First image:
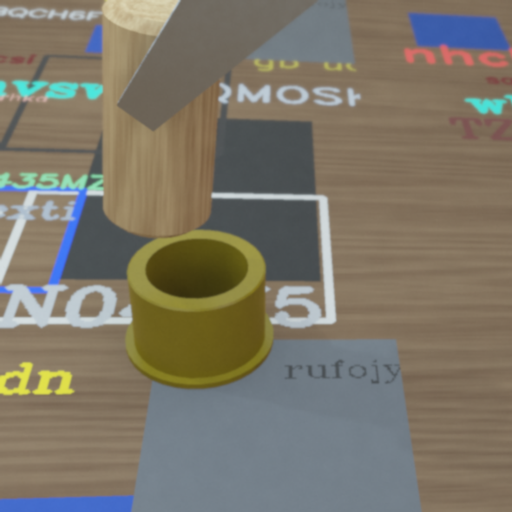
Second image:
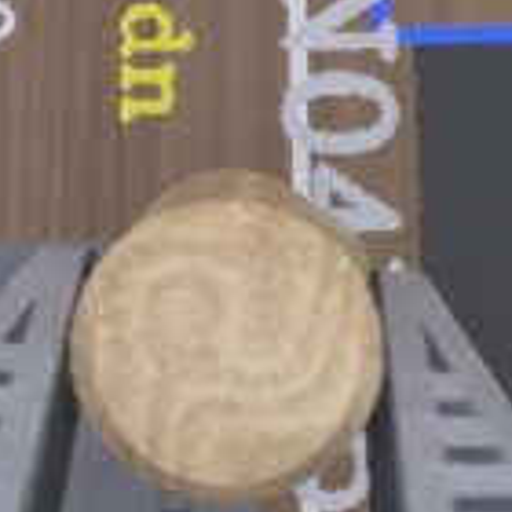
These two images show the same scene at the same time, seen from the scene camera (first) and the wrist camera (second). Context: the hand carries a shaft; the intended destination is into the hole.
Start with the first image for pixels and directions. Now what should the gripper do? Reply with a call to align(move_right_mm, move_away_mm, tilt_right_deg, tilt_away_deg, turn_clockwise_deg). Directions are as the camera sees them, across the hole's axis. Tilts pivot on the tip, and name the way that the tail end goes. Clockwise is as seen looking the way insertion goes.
align(7.8, 0.8, -5, -1, 0)

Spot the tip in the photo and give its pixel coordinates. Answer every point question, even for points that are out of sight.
(157, 214)

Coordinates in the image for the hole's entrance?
(197, 267)

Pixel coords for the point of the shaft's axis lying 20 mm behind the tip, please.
(160, 132)

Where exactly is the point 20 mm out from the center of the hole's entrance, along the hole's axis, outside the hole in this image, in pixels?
(193, 193)

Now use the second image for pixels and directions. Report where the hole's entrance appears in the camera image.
(252, 325)

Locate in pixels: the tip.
(232, 269)

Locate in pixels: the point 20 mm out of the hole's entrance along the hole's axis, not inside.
(249, 343)

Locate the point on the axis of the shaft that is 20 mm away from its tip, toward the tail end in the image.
(230, 299)

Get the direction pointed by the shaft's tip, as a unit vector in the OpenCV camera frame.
[-0.05, 0.11, 0.99]

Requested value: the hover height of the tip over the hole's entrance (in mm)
15.5

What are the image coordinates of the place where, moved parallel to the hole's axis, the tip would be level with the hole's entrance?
(236, 263)

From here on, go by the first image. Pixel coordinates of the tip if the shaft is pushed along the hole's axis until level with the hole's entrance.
(162, 271)

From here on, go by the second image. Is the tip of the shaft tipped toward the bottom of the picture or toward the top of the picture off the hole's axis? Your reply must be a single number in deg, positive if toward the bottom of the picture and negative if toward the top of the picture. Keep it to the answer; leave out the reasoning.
-5.0

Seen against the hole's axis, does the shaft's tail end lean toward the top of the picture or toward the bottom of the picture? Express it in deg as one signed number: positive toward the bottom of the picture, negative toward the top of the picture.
5.0
